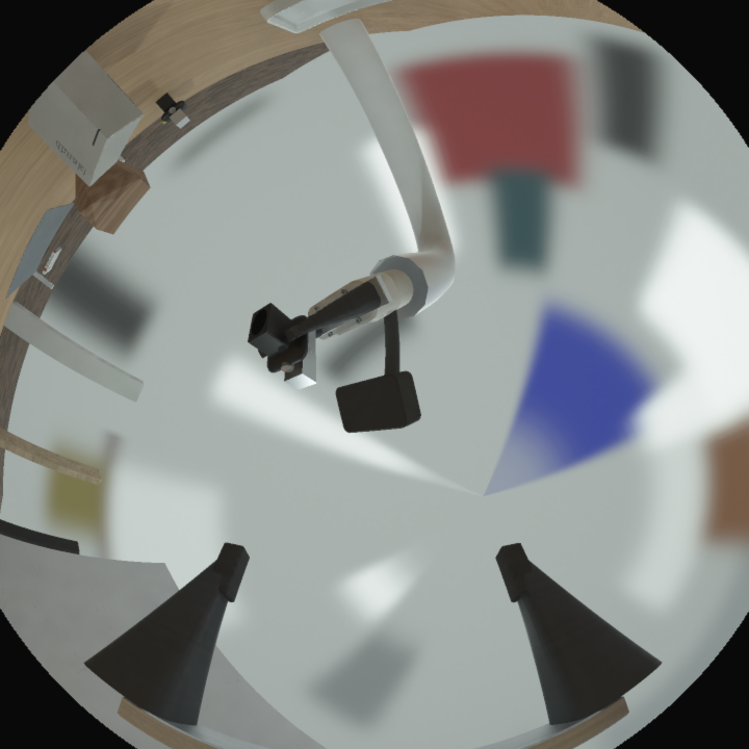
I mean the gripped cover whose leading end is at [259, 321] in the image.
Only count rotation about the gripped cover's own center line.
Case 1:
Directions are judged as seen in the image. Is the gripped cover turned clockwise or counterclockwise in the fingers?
Counterclockwise

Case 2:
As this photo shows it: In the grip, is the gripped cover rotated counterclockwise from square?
Yes

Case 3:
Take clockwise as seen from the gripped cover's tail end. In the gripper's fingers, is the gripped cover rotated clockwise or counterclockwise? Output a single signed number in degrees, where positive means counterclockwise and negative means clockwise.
-15

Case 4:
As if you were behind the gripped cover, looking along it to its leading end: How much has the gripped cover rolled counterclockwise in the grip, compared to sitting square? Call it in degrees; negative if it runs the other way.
-15
